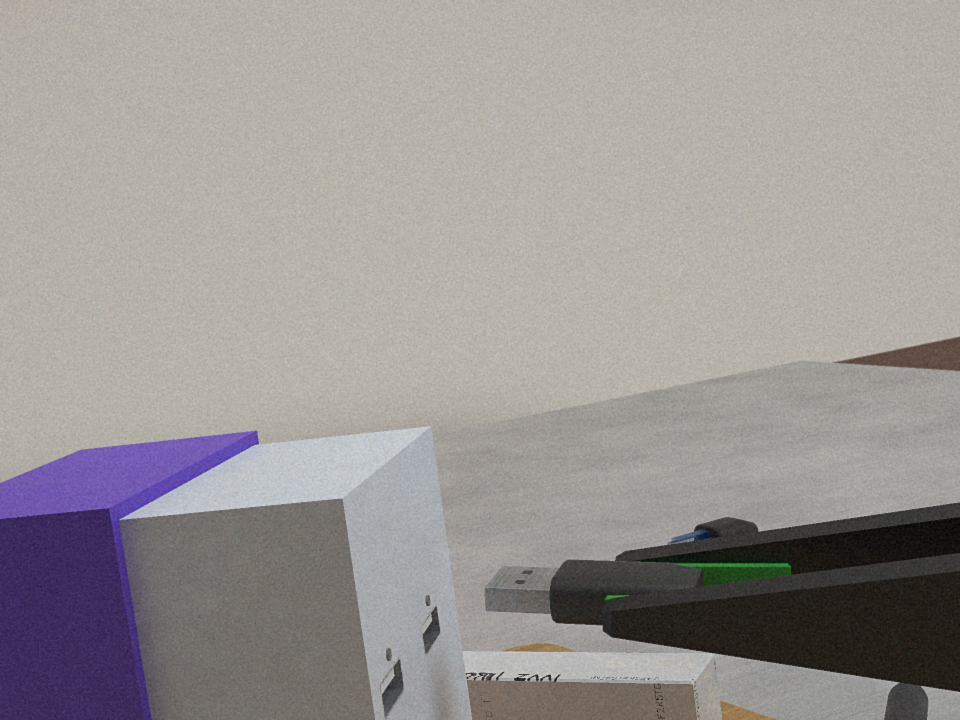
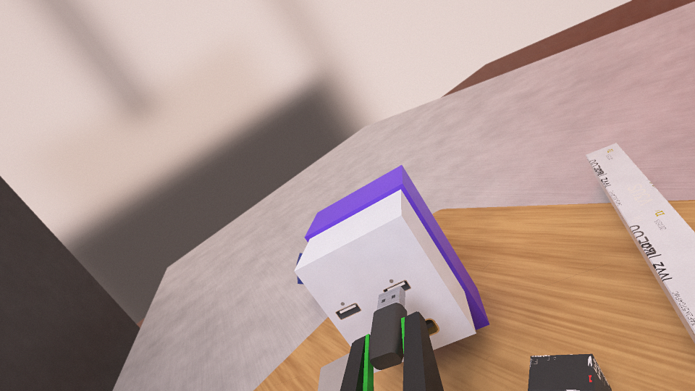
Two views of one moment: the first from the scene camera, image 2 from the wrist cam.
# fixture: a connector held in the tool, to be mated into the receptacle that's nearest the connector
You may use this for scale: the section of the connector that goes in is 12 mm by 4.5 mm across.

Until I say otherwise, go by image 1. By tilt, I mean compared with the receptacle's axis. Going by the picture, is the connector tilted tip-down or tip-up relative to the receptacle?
tip-up
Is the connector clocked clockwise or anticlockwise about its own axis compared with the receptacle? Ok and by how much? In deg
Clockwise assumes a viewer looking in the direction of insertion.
anticlockwise, 2°
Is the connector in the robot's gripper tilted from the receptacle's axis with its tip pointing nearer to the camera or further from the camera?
further
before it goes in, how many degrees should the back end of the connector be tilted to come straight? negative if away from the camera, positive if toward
-4°
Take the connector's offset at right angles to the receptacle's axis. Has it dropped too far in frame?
No
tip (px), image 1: [493, 588]
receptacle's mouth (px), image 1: [431, 629]
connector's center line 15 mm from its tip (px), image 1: [575, 591]
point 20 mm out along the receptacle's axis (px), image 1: [540, 621]
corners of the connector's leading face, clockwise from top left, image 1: [501, 565], [503, 589], [485, 611], [483, 587]
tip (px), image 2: [392, 293]
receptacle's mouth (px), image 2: [397, 289]
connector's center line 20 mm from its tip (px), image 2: [388, 326]
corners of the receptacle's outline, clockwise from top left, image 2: [383, 290], [405, 279], [410, 288], [388, 298]
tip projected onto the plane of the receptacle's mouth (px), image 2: [392, 278]
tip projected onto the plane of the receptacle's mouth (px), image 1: [427, 593]
